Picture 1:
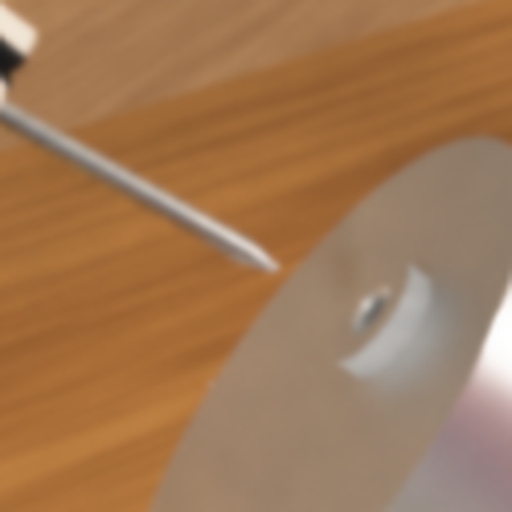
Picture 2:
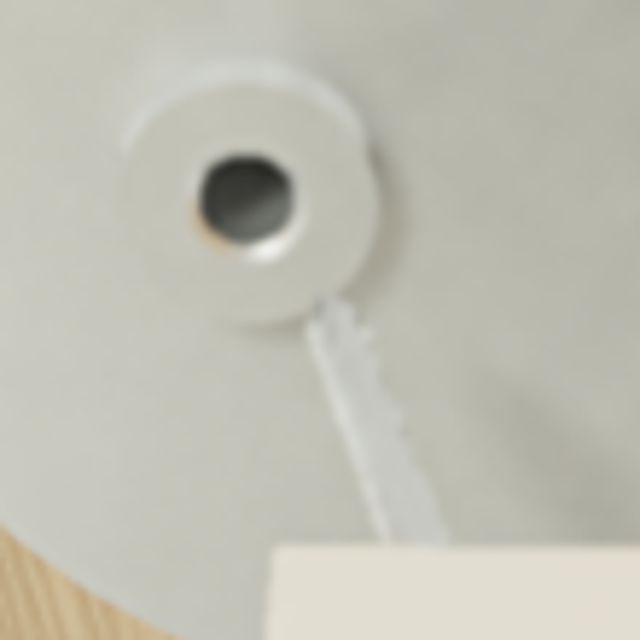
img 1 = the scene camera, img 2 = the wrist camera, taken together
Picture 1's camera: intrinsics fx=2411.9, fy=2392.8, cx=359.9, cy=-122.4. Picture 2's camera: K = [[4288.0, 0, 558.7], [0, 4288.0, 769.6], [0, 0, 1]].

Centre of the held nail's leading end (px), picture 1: (277, 270)
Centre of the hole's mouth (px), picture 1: (370, 310)
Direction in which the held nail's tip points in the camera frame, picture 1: [0.85, 0.51, 0.12]
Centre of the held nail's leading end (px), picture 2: (322, 293)
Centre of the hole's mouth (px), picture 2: (246, 204)
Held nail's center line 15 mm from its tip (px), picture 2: (369, 418)
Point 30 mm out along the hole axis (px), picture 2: (233, 449)
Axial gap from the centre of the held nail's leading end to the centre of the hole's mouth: 11.3 mm
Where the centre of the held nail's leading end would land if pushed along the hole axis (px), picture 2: (323, 207)
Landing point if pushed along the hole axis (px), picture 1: (350, 322)
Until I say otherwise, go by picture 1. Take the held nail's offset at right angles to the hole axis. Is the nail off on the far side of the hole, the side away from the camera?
Yes
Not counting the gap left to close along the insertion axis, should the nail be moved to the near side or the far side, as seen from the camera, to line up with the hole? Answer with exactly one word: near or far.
near
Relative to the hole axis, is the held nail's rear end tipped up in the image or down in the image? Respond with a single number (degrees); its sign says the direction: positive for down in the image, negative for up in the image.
6
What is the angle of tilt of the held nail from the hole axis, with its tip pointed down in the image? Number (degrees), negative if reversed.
-6
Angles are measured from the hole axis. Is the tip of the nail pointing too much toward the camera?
Yes
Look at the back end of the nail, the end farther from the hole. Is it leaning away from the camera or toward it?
Away
